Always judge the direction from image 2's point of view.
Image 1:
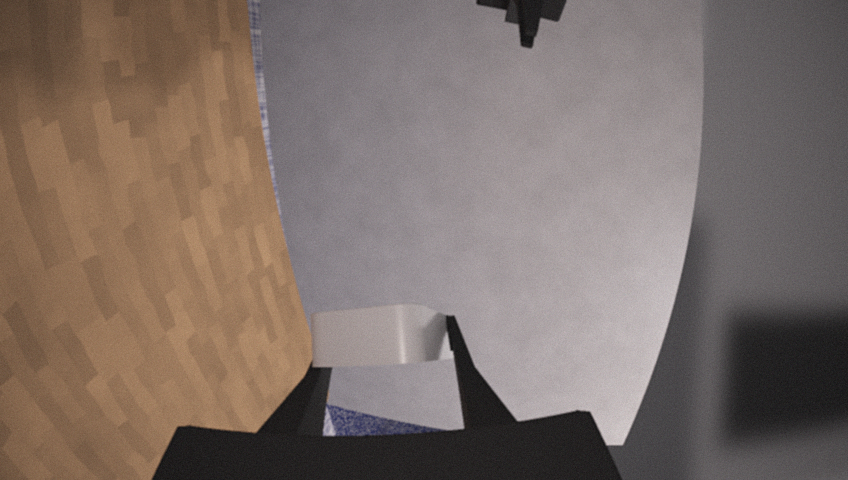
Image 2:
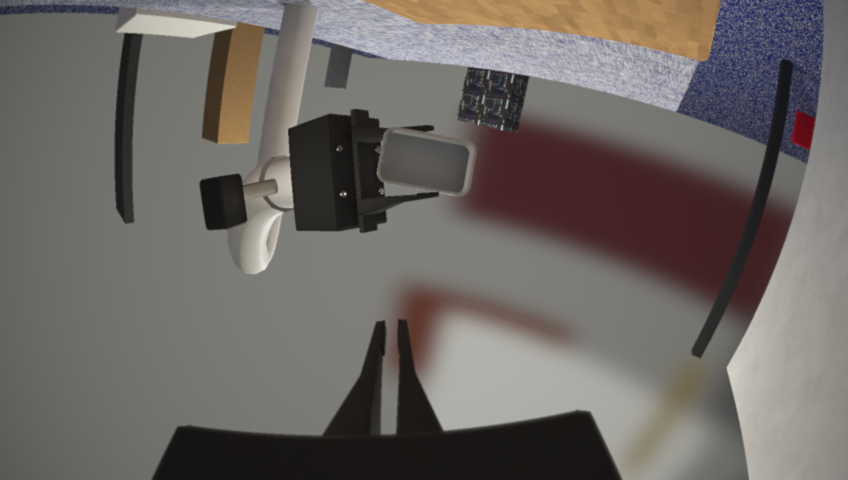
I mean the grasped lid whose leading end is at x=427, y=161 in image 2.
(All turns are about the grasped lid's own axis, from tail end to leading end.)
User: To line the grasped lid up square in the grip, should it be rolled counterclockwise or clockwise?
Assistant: Counterclockwise
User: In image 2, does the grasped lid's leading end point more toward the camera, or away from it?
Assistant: Toward
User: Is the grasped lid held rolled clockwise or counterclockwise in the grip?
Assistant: Clockwise
